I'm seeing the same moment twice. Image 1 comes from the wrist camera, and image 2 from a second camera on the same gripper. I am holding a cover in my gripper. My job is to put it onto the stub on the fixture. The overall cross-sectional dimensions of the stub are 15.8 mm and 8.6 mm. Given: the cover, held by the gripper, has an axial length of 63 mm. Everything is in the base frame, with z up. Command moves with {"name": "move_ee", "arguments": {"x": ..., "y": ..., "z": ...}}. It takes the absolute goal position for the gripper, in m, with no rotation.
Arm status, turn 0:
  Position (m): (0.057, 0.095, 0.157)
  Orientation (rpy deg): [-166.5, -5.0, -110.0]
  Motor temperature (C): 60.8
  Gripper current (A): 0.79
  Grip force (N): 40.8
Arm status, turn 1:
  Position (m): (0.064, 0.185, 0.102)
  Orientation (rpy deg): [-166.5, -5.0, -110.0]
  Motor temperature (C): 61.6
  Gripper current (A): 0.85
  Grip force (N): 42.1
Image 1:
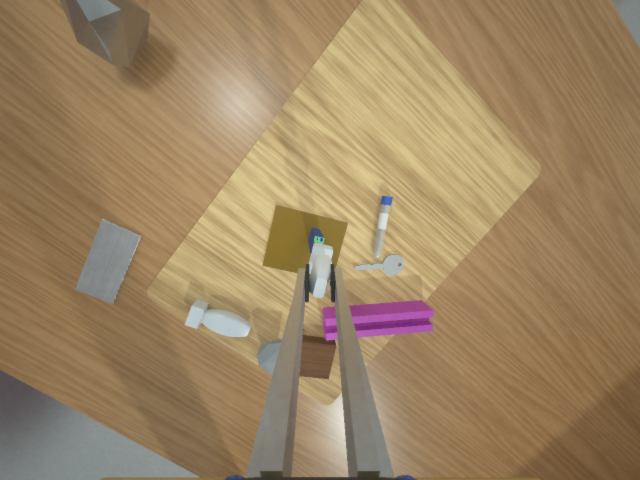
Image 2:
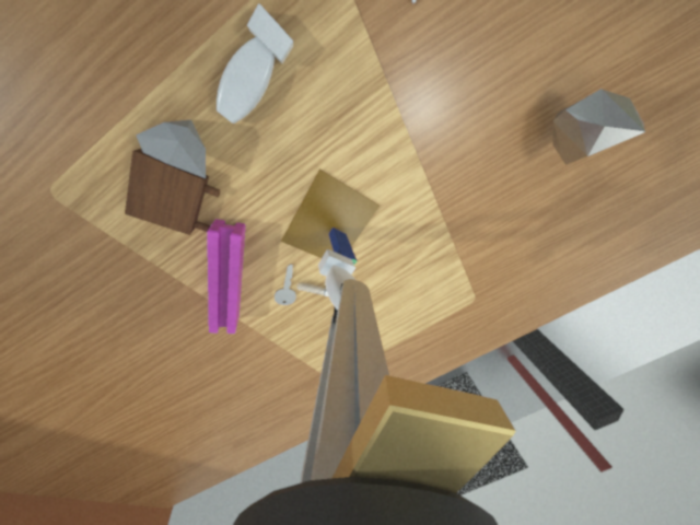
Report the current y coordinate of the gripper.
0.185 m
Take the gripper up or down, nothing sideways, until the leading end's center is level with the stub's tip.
{"name": "move_ee", "arguments": {"x": 0.064, "y": 0.185, "z": 0.101}}
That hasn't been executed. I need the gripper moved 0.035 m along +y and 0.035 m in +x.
{"name": "move_ee", "arguments": {"x": 0.099, "y": 0.220, "z": 0.102}}
